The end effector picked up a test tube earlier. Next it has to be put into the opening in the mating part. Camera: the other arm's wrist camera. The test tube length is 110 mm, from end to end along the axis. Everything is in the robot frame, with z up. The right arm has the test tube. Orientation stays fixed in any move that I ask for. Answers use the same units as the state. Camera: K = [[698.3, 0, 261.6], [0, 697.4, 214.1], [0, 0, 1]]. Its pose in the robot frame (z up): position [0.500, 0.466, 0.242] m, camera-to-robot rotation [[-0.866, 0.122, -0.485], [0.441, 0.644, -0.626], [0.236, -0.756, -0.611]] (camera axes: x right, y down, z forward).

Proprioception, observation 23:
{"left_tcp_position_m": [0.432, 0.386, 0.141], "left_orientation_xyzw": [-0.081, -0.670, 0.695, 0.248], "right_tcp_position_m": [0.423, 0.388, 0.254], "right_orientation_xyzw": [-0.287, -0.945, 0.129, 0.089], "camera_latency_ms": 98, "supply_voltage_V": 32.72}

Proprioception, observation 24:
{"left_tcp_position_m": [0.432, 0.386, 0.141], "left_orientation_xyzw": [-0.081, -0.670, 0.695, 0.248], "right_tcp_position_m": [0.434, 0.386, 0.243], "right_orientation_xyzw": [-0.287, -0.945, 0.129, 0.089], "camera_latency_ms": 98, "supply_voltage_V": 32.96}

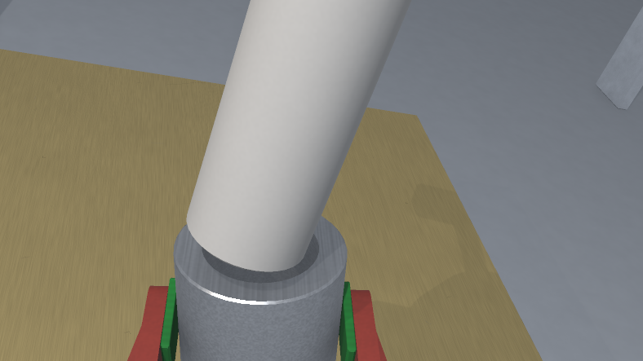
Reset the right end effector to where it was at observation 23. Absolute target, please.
[0.423, 0.388, 0.254]
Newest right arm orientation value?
[-0.287, -0.945, 0.129, 0.089]
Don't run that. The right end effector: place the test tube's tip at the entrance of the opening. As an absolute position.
[0.427, 0.382, 0.236]
